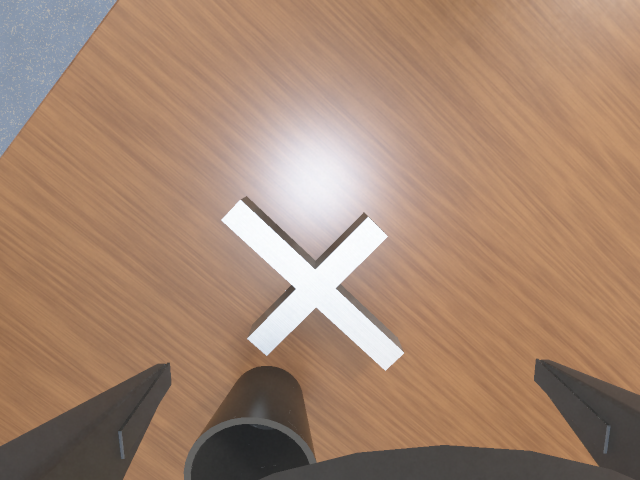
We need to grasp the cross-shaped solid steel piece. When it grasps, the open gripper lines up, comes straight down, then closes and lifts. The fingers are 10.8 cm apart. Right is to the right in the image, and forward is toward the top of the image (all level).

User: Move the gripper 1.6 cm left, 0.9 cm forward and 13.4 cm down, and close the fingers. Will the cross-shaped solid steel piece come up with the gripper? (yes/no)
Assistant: yes
